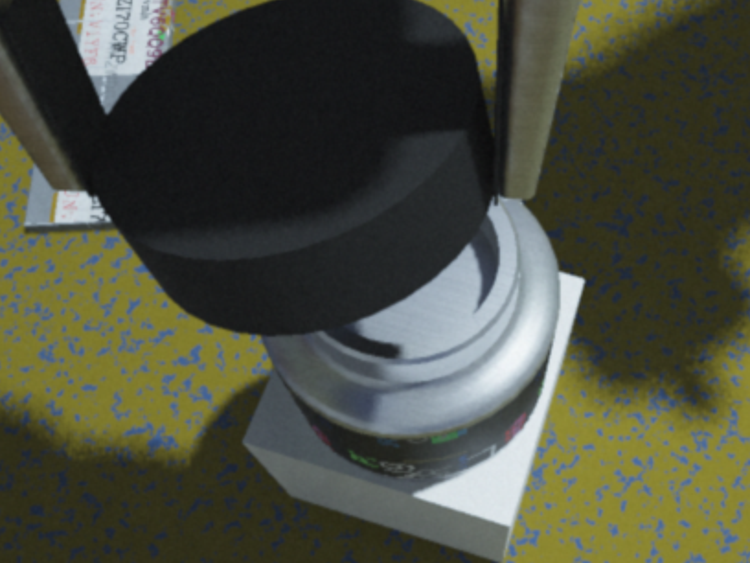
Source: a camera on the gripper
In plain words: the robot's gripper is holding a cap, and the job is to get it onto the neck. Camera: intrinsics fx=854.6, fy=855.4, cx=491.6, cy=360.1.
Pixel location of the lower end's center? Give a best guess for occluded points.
[320, 191]

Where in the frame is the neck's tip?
[403, 253]

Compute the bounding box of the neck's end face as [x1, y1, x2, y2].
[289, 158, 515, 358]

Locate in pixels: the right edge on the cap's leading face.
[492, 140]

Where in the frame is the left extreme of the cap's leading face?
[148, 242]

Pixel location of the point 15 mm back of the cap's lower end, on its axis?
[287, 117]

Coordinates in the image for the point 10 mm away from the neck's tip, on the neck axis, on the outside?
[399, 231]

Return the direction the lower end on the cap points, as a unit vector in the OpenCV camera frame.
[0.16, 0.56, 0.81]

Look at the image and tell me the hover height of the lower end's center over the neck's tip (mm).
52 mm

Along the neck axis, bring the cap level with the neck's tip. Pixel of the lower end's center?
[360, 322]

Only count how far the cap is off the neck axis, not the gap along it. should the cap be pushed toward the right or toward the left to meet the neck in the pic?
toward the right

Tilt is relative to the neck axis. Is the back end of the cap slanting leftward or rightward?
It slants leftward.

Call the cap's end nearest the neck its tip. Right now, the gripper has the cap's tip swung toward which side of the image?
Right

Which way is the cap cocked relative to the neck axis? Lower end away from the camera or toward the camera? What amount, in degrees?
Toward, 15°

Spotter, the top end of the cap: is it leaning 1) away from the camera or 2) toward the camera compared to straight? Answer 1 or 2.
1

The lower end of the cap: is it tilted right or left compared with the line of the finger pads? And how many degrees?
Right, 10°

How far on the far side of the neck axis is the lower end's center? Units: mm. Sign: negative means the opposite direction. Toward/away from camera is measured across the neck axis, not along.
-14

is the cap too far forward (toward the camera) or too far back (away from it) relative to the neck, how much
too far forward, 14 mm
